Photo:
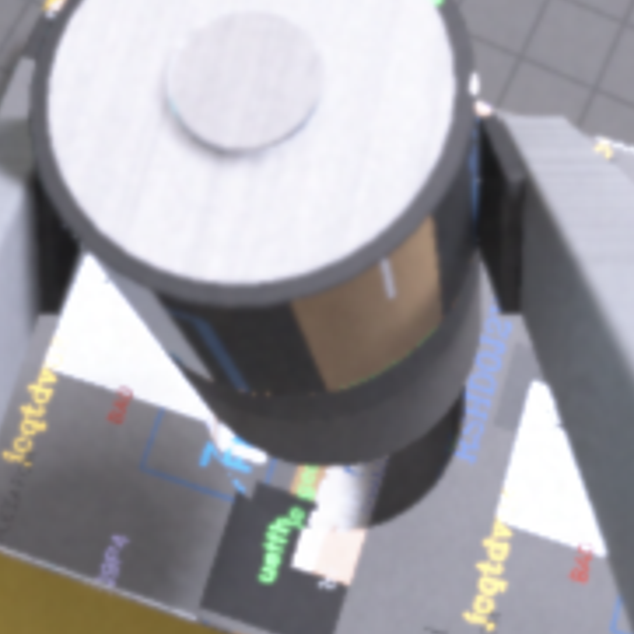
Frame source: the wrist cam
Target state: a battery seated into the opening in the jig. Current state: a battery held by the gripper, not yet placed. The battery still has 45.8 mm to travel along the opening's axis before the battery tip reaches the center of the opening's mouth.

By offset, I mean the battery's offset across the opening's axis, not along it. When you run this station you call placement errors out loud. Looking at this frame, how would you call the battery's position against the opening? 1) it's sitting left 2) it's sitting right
1
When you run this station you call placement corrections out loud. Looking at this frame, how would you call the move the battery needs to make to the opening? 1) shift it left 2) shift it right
2
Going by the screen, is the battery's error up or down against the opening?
The error is up on the screen.
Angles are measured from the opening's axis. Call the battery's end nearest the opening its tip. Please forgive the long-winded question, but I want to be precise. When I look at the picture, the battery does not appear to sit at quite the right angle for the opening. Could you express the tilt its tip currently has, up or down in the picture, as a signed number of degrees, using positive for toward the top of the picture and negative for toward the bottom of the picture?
-3°
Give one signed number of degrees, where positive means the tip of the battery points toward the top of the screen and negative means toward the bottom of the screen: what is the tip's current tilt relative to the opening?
-3
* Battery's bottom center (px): (328, 312)
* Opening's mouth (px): (335, 395)
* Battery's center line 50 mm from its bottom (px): (268, 140)
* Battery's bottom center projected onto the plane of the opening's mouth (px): (328, 388)
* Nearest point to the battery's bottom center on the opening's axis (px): (337, 321)
